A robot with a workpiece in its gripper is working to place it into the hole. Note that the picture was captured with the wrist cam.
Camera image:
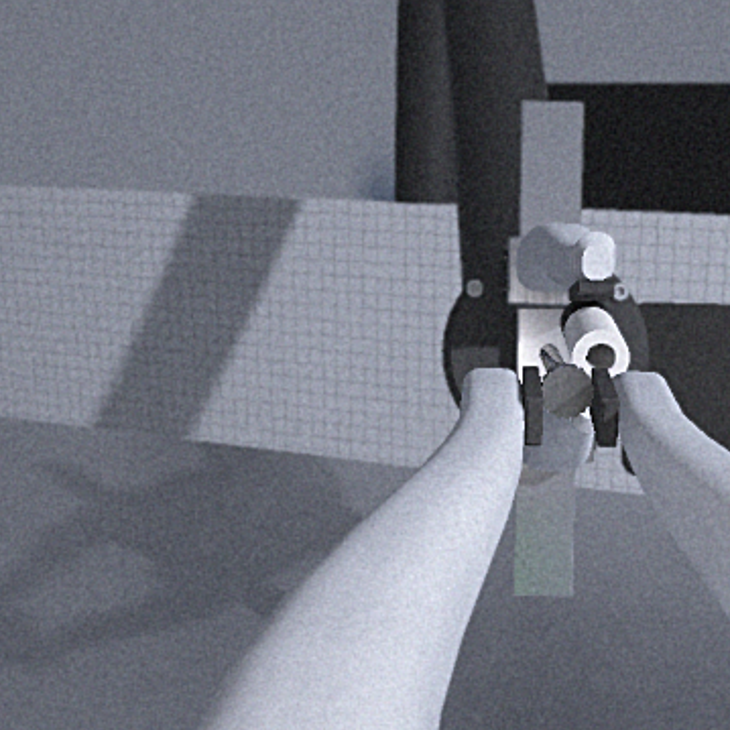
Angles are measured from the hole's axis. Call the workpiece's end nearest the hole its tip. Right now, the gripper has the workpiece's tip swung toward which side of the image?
Left
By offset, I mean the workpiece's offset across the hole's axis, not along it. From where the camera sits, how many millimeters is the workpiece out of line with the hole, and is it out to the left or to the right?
8.1 mm, to the left
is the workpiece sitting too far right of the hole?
no
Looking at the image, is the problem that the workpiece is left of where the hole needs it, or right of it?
It's left of it.
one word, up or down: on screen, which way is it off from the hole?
up
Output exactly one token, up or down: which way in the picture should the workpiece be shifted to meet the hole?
down
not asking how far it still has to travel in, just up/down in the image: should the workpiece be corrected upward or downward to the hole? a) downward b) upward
a
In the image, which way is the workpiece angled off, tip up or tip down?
Tip down
